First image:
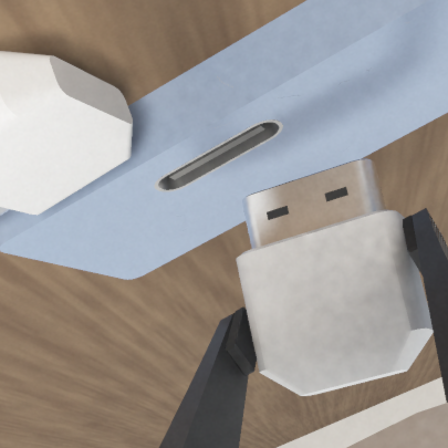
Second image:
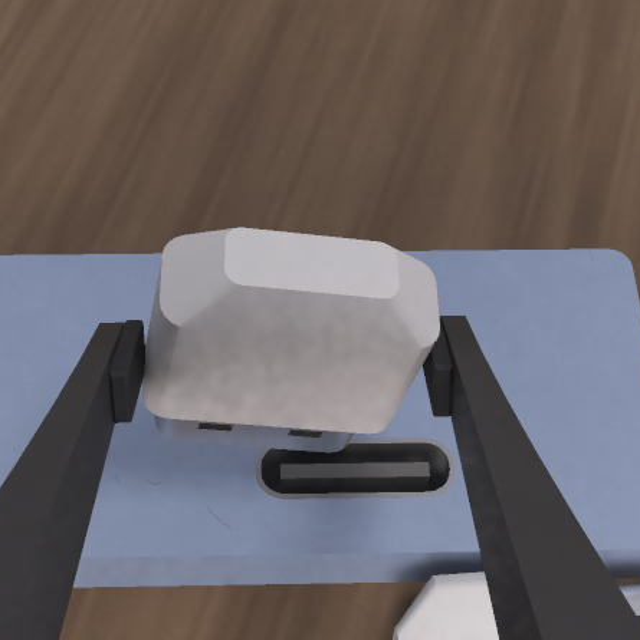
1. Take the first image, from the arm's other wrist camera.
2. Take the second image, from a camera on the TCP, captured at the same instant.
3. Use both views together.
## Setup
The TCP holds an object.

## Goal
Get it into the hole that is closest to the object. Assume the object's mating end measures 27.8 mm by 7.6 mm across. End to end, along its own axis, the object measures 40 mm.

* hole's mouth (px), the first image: (218, 156)
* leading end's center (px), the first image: (307, 181)
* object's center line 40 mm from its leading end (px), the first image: (353, 381)
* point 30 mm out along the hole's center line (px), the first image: (271, 288)
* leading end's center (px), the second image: (254, 423)
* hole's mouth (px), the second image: (355, 468)
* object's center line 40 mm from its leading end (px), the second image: (312, 264)
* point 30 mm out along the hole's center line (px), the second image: (367, 370)
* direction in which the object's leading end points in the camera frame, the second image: [-0.19, 0.53, 0.82]
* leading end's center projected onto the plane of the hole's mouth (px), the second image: (255, 464)
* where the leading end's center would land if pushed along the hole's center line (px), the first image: (281, 123)
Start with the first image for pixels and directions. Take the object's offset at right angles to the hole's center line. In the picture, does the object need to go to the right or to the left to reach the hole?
It needs to go to the left.
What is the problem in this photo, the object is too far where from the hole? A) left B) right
B
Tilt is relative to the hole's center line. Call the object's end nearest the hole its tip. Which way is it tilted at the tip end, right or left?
right
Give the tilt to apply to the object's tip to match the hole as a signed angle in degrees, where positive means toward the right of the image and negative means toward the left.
-10°
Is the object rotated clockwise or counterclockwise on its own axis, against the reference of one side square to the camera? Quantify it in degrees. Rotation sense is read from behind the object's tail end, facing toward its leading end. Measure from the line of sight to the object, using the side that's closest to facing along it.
counterclockwise, 16°
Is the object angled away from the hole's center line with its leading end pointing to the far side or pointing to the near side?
near side
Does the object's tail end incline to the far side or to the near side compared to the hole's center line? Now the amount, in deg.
far side, 3°
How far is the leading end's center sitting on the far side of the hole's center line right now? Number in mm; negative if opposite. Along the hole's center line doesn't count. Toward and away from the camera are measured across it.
-3
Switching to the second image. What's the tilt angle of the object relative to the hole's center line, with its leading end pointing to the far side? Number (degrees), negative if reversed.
-1
